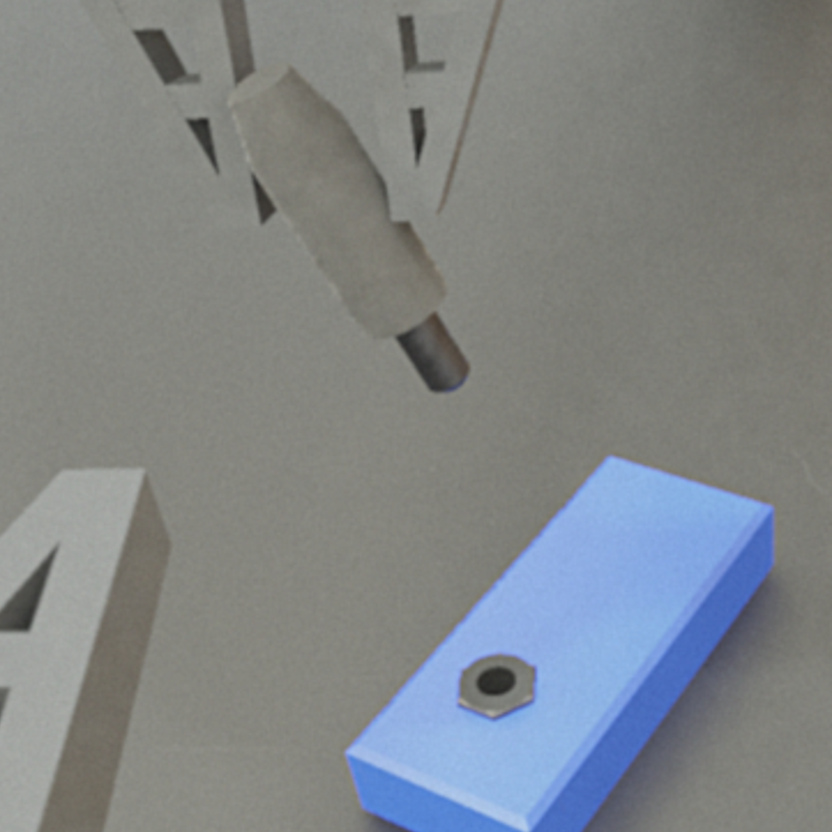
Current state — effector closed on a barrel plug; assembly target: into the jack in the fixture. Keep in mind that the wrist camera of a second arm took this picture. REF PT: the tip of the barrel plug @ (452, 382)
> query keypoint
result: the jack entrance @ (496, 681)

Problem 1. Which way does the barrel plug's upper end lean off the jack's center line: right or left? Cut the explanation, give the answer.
left

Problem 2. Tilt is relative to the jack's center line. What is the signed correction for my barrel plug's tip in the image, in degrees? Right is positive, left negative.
-20°

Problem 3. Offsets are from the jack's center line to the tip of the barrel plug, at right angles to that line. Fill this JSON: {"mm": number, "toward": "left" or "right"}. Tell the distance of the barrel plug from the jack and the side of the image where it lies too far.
{"mm": 1.7, "toward": "right"}

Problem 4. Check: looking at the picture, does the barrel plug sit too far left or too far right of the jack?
Too far right

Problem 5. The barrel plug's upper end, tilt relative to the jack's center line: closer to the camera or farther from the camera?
farther

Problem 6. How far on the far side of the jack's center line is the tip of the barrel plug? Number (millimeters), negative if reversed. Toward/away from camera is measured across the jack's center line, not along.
-7.5

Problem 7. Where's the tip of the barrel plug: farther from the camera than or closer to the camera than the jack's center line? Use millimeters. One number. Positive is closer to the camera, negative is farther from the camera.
7.5

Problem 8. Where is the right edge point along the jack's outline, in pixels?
(516, 677)

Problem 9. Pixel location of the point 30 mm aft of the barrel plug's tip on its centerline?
(310, 162)

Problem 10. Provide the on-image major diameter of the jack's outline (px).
41 px

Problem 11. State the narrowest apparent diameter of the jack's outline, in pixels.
29 px

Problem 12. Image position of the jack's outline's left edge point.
(476, 685)

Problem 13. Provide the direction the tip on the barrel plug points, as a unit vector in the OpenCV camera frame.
[0.41, 0.68, 0.61]

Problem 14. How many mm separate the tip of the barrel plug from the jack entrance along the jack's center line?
58.0 mm

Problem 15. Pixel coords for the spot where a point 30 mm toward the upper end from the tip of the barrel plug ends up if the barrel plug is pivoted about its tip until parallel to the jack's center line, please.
(407, 141)

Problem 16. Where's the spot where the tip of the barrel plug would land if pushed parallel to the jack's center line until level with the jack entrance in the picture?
(515, 717)
